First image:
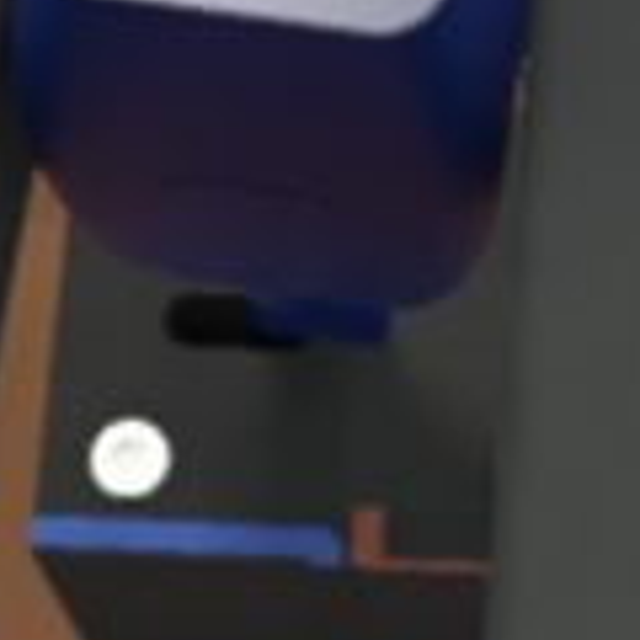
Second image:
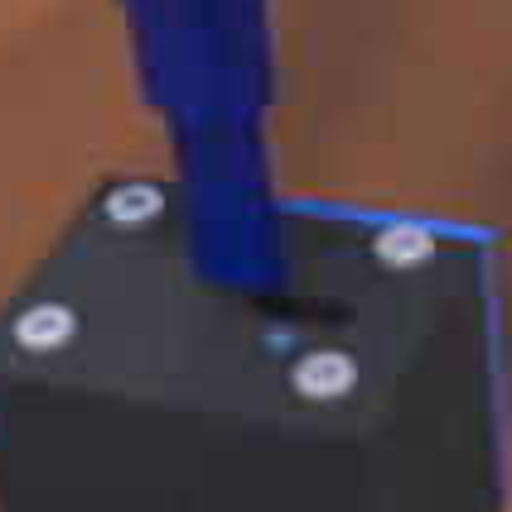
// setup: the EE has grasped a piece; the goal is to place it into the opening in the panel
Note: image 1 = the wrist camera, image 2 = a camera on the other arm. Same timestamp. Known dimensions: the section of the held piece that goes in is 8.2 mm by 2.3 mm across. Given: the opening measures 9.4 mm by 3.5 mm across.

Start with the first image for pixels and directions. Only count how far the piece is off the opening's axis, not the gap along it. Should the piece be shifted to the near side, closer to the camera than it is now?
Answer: No

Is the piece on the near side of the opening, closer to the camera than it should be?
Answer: Yes

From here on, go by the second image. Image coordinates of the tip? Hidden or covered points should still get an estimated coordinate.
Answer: (240, 278)

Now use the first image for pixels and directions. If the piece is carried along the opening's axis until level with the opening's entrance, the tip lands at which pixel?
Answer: (326, 329)

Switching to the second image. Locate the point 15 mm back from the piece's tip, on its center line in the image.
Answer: (213, 118)

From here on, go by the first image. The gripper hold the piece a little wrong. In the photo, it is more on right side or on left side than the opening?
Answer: Right side

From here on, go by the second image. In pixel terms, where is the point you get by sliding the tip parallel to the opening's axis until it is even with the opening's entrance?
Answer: (244, 297)

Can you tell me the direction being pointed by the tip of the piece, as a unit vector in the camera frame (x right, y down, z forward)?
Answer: [0.10, 0.71, 0.70]

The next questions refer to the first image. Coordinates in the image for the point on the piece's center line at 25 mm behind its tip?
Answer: (309, 208)

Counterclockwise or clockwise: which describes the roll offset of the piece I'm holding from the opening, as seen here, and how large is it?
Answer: Clockwise, 5°.

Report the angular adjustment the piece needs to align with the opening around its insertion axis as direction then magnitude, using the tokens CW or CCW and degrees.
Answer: CCW 5

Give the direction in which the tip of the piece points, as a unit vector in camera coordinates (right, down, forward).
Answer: [-0.07, 0.38, 0.92]

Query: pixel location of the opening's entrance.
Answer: (239, 322)

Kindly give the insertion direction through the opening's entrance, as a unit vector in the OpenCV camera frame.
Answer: [-0.05, 0.40, 0.91]

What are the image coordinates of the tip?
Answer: (324, 321)

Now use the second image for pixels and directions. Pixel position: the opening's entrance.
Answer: (301, 308)

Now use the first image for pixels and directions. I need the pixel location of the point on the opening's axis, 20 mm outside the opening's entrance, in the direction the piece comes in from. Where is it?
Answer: (214, 225)

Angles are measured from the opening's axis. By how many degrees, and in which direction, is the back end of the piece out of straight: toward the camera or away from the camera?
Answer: 2°, toward the camera

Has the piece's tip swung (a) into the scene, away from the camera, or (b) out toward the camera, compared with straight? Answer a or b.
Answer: a

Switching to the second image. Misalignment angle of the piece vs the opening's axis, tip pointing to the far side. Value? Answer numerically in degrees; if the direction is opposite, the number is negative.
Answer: -2

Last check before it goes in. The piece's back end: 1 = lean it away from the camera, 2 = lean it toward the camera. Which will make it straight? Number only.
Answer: 2
